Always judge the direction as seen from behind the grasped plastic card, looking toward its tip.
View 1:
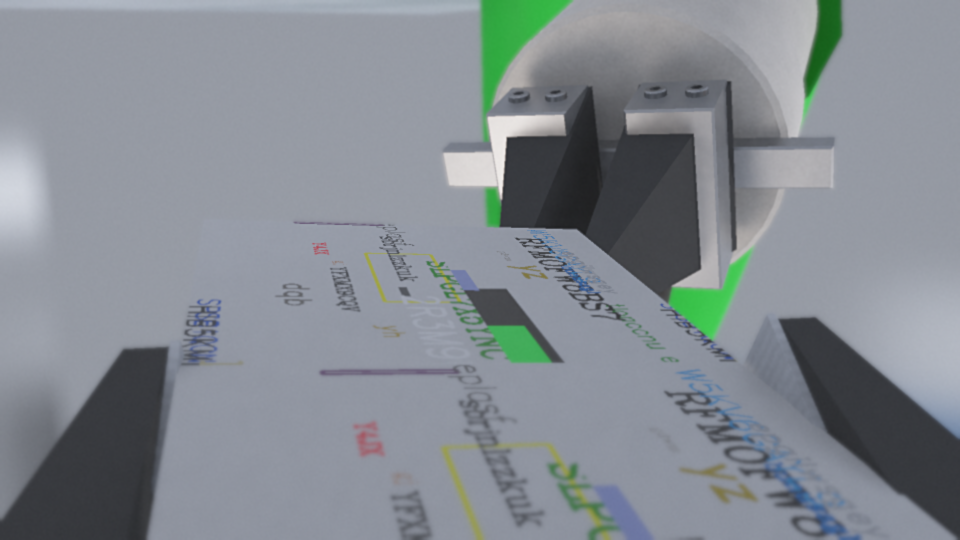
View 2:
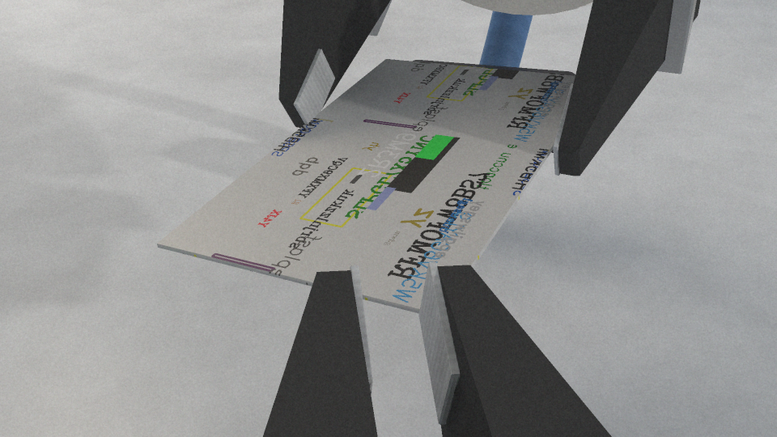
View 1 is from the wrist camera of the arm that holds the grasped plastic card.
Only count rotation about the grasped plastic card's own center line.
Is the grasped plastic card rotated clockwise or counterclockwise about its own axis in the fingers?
clockwise
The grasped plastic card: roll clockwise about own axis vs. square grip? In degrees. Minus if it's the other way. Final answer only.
4.7
